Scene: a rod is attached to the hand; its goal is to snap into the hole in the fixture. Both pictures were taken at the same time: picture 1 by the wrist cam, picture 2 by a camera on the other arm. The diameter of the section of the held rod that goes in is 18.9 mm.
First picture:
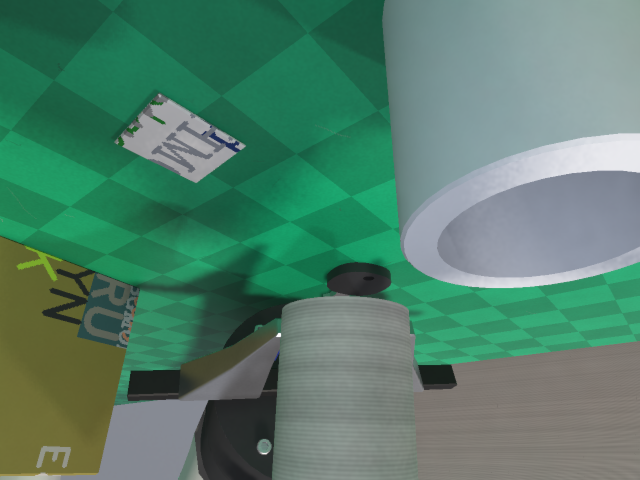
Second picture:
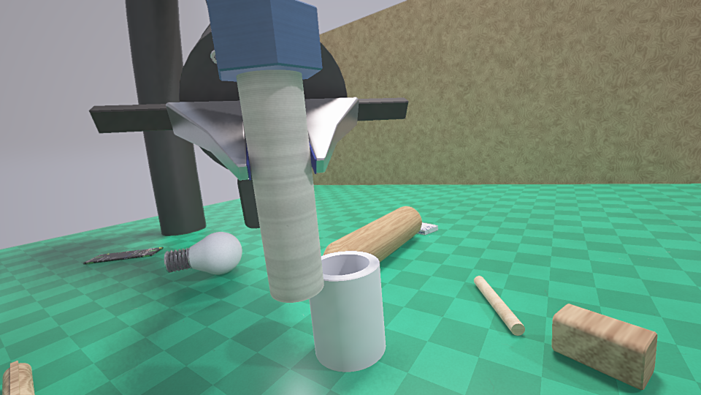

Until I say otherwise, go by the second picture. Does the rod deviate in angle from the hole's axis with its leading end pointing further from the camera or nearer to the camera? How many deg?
further, 5 degrees

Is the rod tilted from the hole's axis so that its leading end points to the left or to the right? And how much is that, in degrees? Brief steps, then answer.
Leading end at (297, 286)
50 mm back along its center line: (278, 145)
If it were straight, that would be at (279, 144)
The difference has a component of 0.5 px to the right
At about 3.17 px/mm, that's 0.5 / 3.17 = 0.2 mm
Its back end leans asin(0.2 / 50) = 0° that way
Answer: 0 degrees

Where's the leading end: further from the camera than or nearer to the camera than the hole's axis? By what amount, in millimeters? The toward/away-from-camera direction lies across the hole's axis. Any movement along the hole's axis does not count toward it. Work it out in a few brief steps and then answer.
The second picture: leading end at (297, 286), hole at (342, 263)
The first picture: leading end at (344, 312), hole at (547, 236)
Let g be the gap along the axis, d the offset away from the second picture's camera, and s the offset to the right in the second picture
s ≈ -18.5 mm
In the second picture it looks -6.3 mm out along the axis: 0.93 g + 0.37 d + 0.03 s = -6.3
In the first picture it looks 4.9 mm out along the axis: 0.9 g - 0.33 d + 0.27 s = 4.9
Solving: g = 2.8 mm, d = -22.5 mm
Answer: nearer, 22.5 mm

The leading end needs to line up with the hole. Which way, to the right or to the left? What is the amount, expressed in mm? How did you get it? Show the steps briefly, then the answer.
Leading end at (297, 286), hole at (342, 263)
Gap along the axis ≈ 2.8 mm
Pushed straight in, it lands at (298, 294)
Its miss has a component of 46.7 px to the left
Scale that way ≈ 2.52 px/mm
Offset = 46.7 / 2.52 = 18.5 mm
Answer: right, 18.5 mm

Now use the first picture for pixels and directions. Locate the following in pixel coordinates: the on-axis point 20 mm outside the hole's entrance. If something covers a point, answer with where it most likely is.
(599, 431)

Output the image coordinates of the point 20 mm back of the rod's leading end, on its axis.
(344, 461)

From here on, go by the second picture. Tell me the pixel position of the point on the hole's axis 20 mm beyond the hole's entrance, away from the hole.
(338, 219)

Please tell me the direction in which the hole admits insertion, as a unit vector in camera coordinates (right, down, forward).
[0.09, 0.98, 0.16]

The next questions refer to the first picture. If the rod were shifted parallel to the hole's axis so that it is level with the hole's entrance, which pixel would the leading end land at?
(344, 295)

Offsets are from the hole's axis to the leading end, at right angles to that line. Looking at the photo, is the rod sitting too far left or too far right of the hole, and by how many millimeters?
Too far left, 26.1 mm
